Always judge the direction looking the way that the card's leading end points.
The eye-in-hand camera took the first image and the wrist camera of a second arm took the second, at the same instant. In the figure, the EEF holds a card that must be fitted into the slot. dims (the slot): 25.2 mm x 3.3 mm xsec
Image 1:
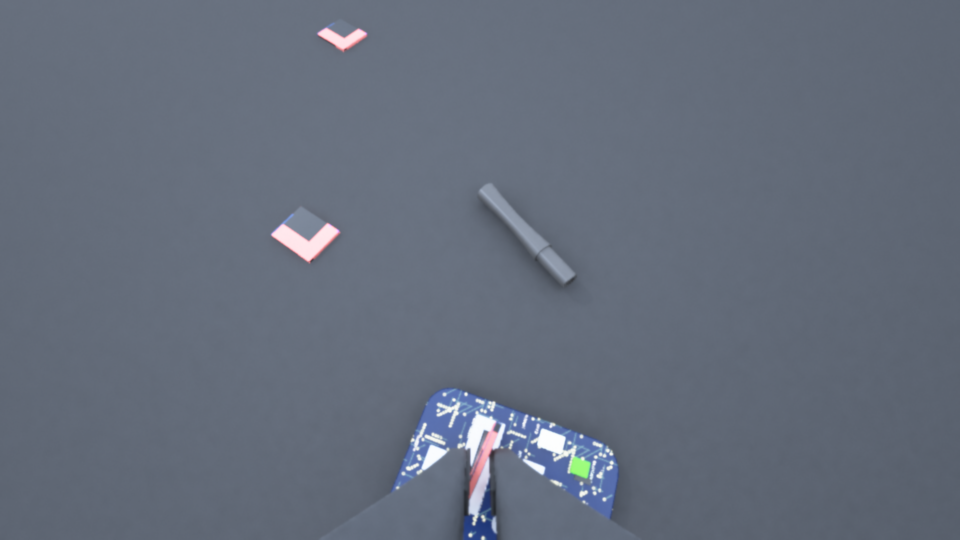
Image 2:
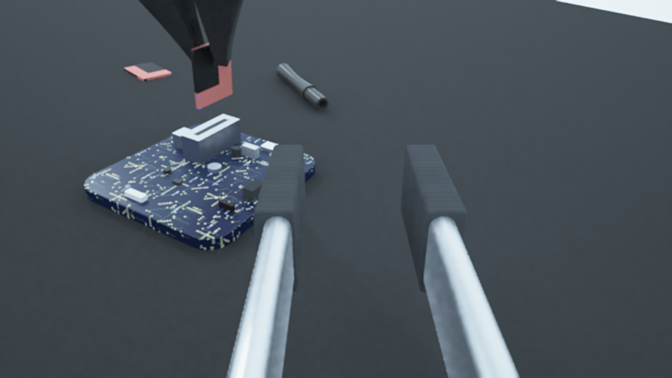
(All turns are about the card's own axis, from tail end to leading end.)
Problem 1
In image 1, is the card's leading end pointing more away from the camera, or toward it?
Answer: Away
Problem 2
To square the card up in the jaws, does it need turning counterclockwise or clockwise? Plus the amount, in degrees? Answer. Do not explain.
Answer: Counterclockwise, 26 deg
